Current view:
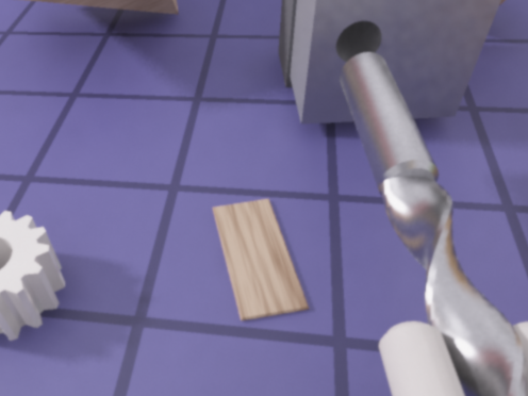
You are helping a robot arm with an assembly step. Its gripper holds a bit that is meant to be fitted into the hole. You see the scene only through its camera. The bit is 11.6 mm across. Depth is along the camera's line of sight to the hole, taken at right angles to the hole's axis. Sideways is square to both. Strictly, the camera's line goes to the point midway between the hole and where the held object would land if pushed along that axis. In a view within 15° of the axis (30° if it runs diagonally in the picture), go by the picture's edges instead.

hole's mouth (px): (358, 42)
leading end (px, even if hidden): (362, 71)
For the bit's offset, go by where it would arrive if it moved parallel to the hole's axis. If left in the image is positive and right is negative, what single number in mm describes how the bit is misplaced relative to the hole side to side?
+2 mm
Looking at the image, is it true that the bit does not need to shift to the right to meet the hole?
No
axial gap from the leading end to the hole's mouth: 15 mm
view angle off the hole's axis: 32°
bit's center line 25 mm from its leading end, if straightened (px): (386, 130)
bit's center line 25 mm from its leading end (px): (386, 130)
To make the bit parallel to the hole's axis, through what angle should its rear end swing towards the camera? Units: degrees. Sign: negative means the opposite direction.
0
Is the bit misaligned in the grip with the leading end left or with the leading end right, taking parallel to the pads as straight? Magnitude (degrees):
0°
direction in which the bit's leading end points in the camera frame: [0.00, -0.75, 0.66]
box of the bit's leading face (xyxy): [343, 54, 380, 87]
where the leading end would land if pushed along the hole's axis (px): (350, 43)
